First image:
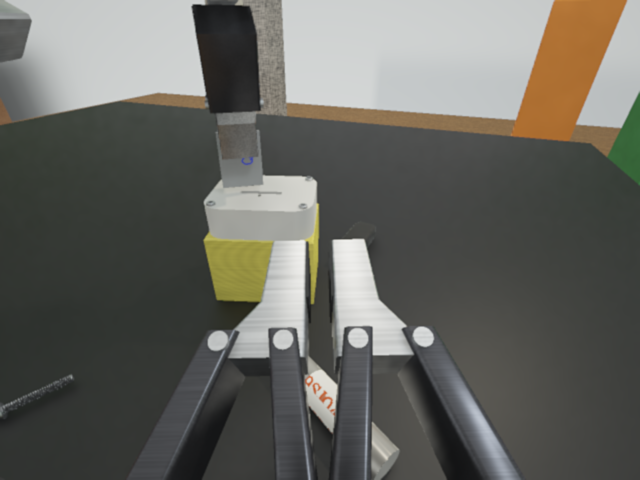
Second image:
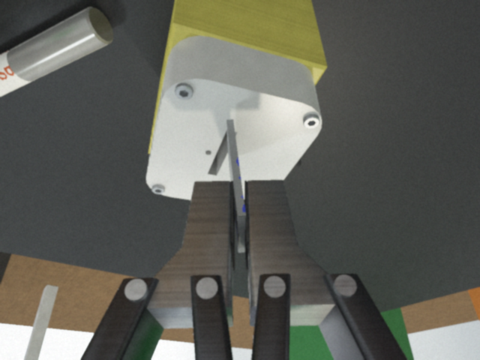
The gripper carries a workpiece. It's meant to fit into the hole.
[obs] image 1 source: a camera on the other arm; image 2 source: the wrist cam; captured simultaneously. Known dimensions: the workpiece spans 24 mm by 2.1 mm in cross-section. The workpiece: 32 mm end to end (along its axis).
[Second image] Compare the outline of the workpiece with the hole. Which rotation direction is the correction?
Clockwise
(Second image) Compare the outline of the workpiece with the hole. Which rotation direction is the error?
Counterclockwise
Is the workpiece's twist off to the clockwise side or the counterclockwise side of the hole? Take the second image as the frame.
counterclockwise
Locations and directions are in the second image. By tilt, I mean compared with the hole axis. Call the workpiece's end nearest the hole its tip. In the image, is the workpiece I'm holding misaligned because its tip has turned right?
No
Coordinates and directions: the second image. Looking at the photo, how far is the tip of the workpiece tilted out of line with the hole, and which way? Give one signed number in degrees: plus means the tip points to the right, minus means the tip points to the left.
-5°
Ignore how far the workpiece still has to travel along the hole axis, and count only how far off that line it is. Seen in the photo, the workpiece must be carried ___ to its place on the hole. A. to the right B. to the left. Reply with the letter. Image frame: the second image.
B
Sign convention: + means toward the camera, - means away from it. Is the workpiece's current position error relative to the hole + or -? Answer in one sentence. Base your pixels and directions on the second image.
The error is +.
